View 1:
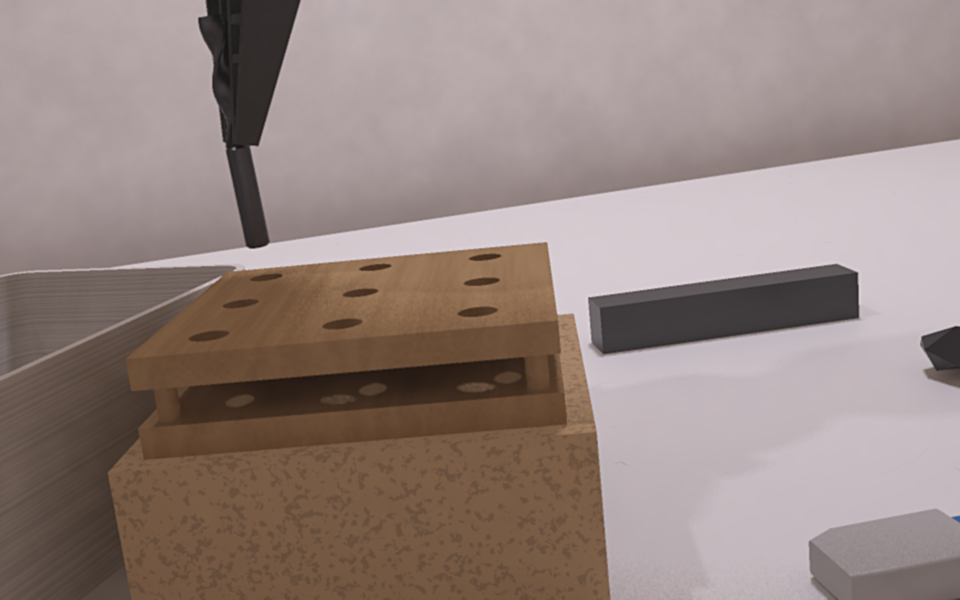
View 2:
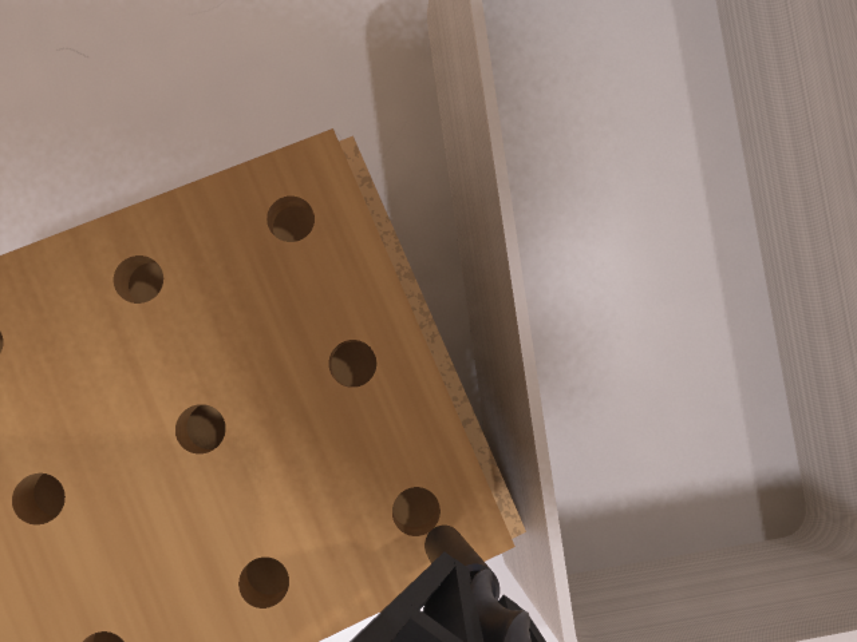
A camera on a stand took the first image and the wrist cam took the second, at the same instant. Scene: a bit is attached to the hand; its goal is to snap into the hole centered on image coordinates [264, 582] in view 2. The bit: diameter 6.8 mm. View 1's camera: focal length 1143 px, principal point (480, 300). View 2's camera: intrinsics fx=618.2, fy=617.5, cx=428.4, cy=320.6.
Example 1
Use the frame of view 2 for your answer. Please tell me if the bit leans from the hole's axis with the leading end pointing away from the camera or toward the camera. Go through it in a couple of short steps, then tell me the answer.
Leading end at (443, 544)
30 mm back along its center line: (477, 595)
If it were straight, that would be at (469, 607)
The difference has a component of 12.6 px toward the camera
At about 8.07 px/mm, that's 12.6 / 8.07 = 1.6 mm
Its back end leans asin(1.6 / 30) = 3° that way, so its leading end points away from the camera
Answer: away
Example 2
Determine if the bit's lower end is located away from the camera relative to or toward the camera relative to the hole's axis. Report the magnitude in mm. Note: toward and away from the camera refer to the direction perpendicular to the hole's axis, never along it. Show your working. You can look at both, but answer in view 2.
View 2: leading end at (443, 544), hole at (264, 582)
View 1: leading end at (258, 246), hole at (375, 267)
Let g be the gap along the axis, d the offset away from view 2's camera, and s the offset to the right in view 2
s ≈ 31.1 mm
In view 2 it looks -18.3 mm out along the axis: 0.34 g + 0.88 d - 0.34 s = -18.3
In view 1 it looks 9.8 mm out along the axis: 0.98 g + 0.15 d + 0.12 s = 9.8
Solving: g = 8.0 mm, d = -11.9 mm
Answer: 11.9 mm toward
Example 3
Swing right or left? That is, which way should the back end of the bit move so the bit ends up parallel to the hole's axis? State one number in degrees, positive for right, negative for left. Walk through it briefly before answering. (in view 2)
Leading end at (443, 544)
30 mm back along its center line: (477, 595)
If it were straight, that would be at (469, 607)
The difference has a component of 7.7 px right
At about 7.68 px/mm, that's 7.7 / 7.68 = 1.0 mm
Its back end leans asin(1.0 / 30) = 2° that way, so its leading end points left
Answer: -2
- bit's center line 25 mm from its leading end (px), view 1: (239, 158)
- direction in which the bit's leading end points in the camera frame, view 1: [0.16, 0.95, 0.26]
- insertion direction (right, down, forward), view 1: [0.10, 0.97, 0.23]
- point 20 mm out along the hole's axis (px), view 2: (240, 626)
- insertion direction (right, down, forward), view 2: [-0.09, 0.09, 0.99]
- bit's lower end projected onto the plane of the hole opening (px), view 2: (438, 532)
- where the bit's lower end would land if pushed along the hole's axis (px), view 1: (262, 274)
